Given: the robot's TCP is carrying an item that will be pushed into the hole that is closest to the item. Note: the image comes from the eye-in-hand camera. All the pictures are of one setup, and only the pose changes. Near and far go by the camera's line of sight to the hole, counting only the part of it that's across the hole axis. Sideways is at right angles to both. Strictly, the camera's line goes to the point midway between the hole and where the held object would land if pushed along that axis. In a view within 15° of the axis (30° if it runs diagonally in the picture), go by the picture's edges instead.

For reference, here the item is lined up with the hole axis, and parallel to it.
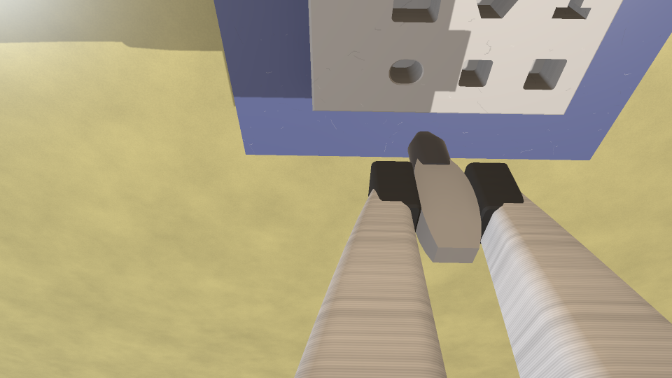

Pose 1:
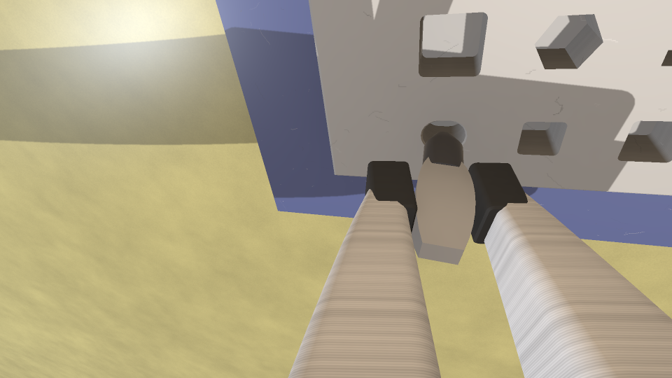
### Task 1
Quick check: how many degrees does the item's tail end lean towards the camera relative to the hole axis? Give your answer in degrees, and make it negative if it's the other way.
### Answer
-4
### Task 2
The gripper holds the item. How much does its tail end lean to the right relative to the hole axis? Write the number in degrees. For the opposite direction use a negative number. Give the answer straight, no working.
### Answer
+1
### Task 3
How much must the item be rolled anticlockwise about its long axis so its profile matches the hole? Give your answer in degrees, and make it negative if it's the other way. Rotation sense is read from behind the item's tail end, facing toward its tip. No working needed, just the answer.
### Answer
+8

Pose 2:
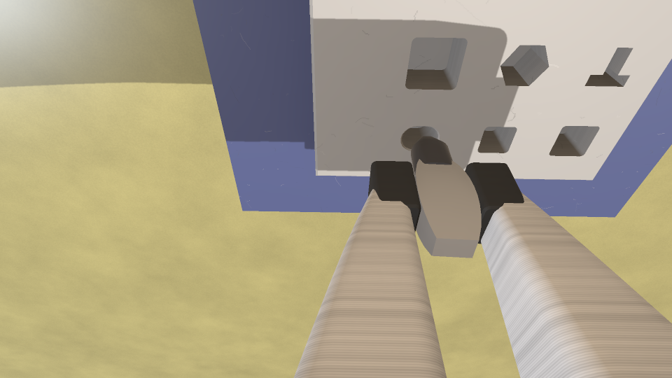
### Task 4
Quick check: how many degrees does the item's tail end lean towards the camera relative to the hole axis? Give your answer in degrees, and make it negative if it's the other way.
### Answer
+5
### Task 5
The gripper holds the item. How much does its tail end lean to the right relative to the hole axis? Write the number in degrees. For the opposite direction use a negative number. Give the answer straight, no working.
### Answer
-1
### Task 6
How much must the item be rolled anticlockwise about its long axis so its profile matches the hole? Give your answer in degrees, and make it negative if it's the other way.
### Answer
0

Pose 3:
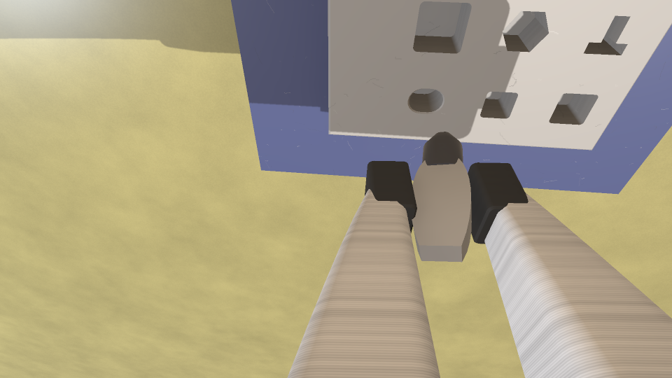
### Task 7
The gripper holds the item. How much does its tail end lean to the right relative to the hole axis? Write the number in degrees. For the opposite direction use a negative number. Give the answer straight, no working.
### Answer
-7
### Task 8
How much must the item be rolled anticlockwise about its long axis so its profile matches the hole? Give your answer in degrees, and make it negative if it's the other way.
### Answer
-15

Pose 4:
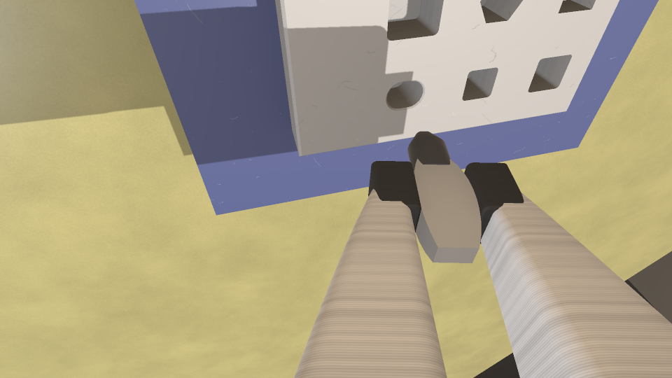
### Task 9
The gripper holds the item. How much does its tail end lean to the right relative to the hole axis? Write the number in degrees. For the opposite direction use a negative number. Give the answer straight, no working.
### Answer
-12
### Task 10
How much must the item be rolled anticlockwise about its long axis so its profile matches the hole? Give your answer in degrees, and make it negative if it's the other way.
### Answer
+2

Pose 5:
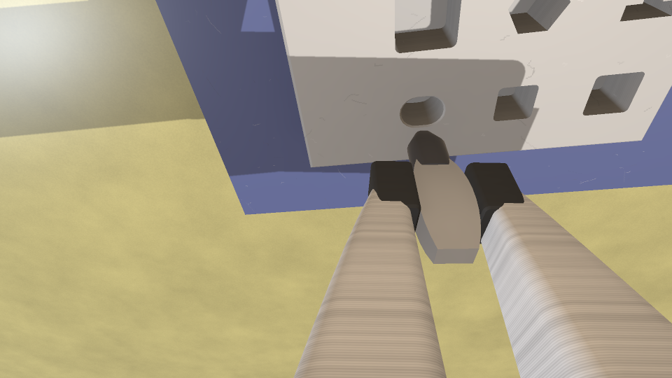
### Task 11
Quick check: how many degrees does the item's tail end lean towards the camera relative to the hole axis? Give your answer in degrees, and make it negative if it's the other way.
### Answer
-2
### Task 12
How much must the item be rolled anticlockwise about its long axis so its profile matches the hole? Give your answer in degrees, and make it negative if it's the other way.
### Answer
+5

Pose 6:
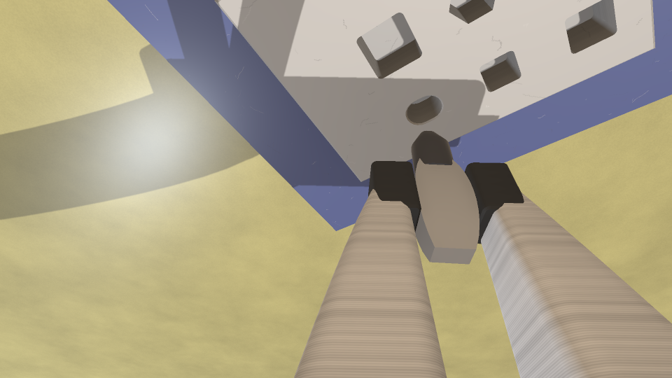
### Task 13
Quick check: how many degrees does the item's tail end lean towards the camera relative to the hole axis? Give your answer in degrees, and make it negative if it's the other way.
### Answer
0
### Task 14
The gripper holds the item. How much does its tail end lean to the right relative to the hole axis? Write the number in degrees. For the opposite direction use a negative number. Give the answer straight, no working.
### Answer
-2
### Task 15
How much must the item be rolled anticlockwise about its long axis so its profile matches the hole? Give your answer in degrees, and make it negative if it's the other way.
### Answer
+34
